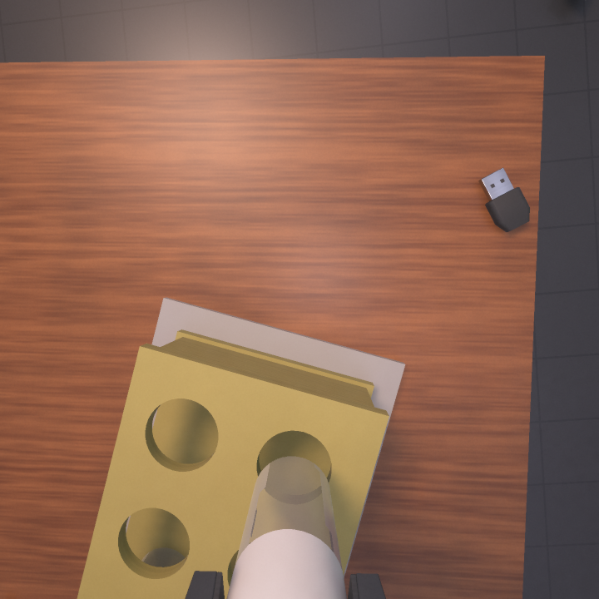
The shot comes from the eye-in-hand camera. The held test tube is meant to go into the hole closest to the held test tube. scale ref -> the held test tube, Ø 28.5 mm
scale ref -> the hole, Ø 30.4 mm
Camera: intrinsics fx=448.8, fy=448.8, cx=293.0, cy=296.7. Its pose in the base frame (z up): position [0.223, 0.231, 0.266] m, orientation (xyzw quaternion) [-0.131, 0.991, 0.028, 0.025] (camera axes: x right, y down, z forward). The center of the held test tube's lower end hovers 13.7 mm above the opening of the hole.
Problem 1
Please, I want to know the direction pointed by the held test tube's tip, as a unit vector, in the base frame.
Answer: [0.03, 0.06, -1.00]
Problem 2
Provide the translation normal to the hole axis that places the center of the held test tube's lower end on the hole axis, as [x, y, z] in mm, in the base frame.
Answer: [1.0, -3.7, 0.0]
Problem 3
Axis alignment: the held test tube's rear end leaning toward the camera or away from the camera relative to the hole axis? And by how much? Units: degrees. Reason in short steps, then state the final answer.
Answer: If it were straight, the held test tube would be seen about 27° from end-on
It's seen about 23° from end-on
Its rear end leans 27 - 23 = 4° toward the camera, so its tip points away from the camera
Answer: 4° toward
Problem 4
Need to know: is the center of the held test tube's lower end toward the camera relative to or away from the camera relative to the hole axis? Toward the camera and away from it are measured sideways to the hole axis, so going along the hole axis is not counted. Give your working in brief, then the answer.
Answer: Tip at (292, 493), hole at (294, 467)
Gap along the axis ≈ 13.7 mm
Pushed straight in, it lands at (294, 476)
Its miss has a component of 9.1 px away from the camera
Scale that way ≈ 2.42 px/mm
Offset = 9.1 / 2.42 = 3.8 mm
Answer: away
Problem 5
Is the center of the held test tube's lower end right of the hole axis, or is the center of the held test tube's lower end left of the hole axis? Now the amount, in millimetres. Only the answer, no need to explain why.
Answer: 0.5 mm right
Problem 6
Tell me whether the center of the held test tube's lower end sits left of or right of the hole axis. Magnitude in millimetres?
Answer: 0.5 mm right
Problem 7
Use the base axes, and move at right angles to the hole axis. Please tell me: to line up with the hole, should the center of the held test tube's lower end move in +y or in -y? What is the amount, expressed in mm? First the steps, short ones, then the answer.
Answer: Move right ≈ -0.5 mm, along [-0.99, -0.14, 0.00]
Move away from the camera ≈ -3.8 mm, along [-0.14, 0.99, 0.00]
y: -0.5 × -0.14 + -3.8 × 0.99 = -3.7 mm
Answer: 3.7 mm -y
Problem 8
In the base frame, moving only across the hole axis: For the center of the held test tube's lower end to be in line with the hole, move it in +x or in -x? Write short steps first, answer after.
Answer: Move right ≈ -0.5 mm, along [-0.99, -0.14, 0.00]
Move away from the camera ≈ -3.8 mm, along [-0.14, 0.99, 0.00]
x: -0.5 × -0.99 + -3.8 × -0.14 = 1.0 mm
Answer: +x
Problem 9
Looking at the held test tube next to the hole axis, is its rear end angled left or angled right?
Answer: right
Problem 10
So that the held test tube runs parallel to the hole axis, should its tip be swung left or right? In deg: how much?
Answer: 2° right
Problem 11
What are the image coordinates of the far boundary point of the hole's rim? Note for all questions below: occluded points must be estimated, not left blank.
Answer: (289, 503)
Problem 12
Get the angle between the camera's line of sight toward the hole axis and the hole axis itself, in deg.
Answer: 24
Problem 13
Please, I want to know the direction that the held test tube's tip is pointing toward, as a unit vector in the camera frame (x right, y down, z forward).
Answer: [0.02, 0.00, 1.00]
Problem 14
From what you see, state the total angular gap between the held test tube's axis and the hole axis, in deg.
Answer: 4
